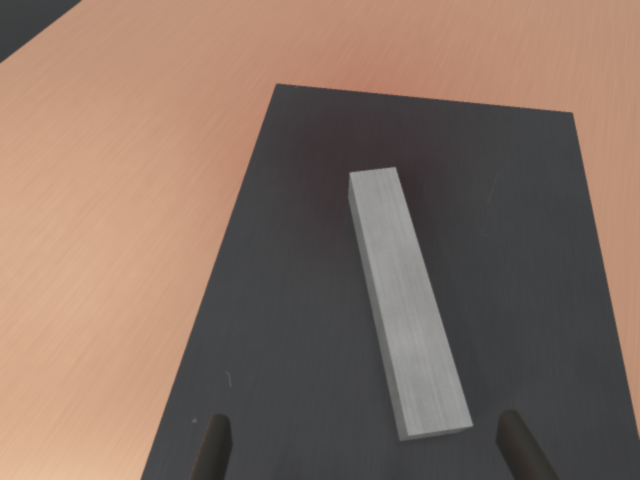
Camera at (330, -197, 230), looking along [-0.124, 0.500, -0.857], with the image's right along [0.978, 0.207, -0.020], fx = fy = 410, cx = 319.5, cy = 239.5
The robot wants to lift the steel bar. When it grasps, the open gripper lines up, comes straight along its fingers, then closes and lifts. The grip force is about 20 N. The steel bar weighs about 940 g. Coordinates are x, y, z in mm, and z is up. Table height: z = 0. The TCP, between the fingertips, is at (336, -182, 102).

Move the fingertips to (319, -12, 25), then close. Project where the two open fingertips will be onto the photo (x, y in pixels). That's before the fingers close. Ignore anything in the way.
(311, 160) and (425, 158)

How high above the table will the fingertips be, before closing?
25 mm

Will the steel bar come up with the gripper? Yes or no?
No

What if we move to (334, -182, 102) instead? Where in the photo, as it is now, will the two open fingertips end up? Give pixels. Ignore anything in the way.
(223, 431) and (488, 427)

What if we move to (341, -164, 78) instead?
(273, 387) and (485, 384)
